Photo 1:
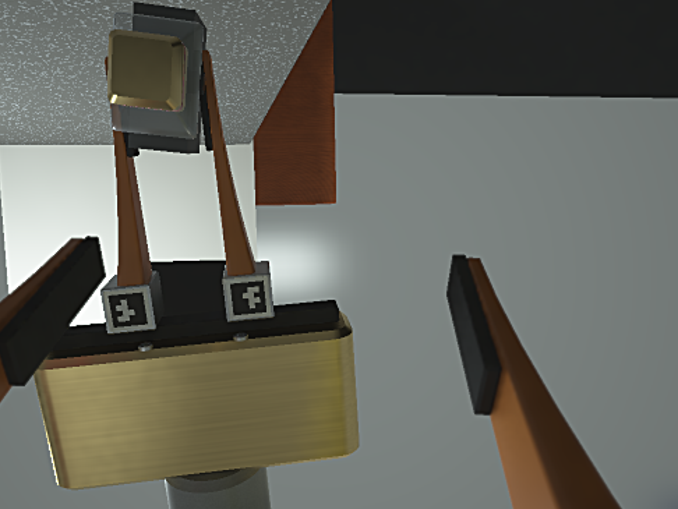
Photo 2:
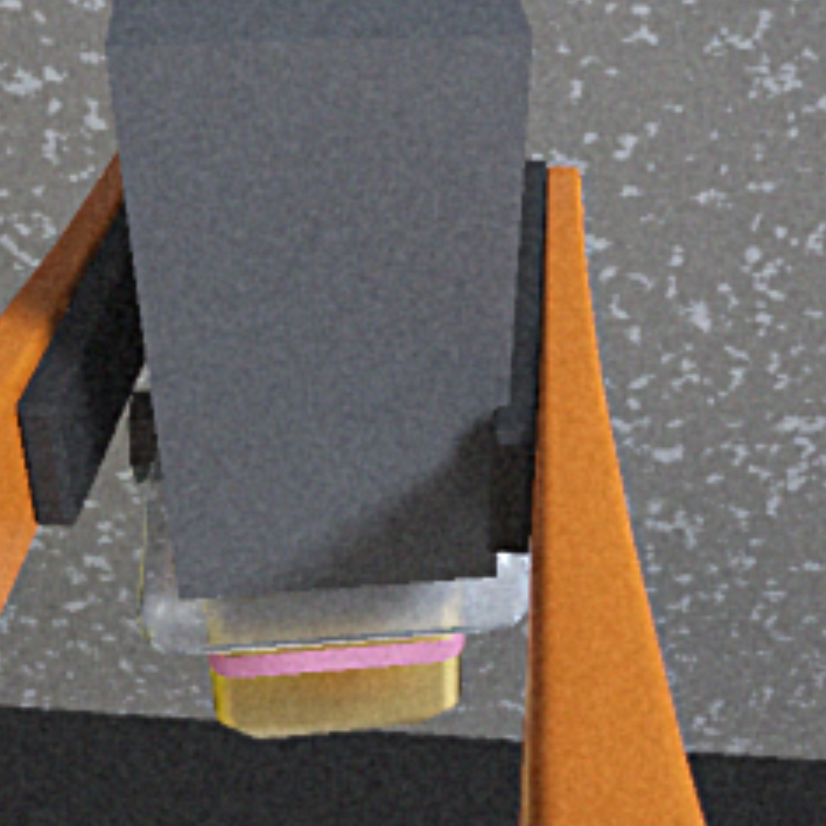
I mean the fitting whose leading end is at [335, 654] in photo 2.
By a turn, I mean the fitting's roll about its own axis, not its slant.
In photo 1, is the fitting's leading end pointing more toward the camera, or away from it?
Toward
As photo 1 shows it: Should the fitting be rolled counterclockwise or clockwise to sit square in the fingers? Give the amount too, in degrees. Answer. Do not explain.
Counterclockwise, 10.6°
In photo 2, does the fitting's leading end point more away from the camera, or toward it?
Away
